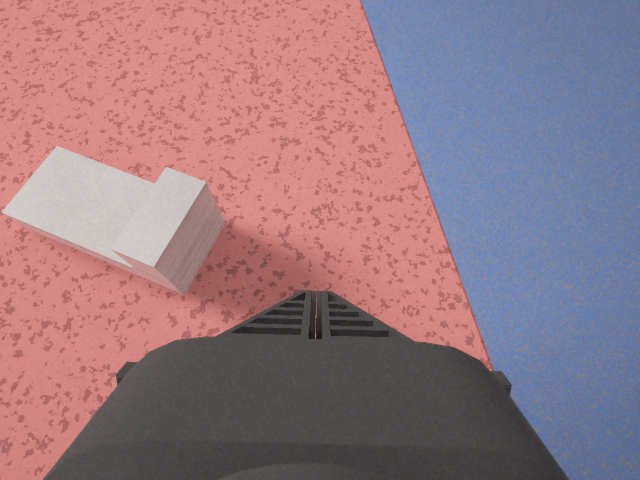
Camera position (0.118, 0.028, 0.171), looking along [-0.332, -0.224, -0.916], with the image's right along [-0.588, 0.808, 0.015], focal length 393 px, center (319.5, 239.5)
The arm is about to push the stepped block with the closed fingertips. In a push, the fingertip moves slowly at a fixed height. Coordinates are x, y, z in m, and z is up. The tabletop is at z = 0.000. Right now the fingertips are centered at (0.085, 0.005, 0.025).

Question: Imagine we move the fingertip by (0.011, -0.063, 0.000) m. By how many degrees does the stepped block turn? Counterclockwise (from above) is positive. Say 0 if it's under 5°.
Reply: 0
